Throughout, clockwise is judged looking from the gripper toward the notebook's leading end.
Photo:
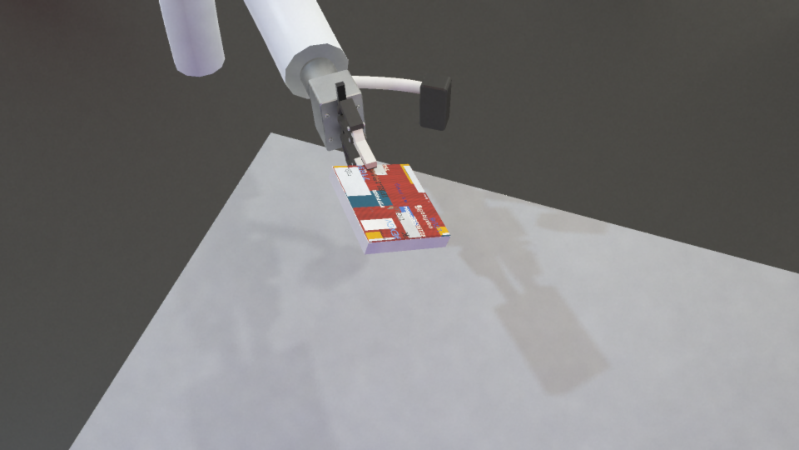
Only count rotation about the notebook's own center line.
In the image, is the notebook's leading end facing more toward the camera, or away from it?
toward
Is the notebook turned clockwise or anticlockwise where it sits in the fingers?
anticlockwise
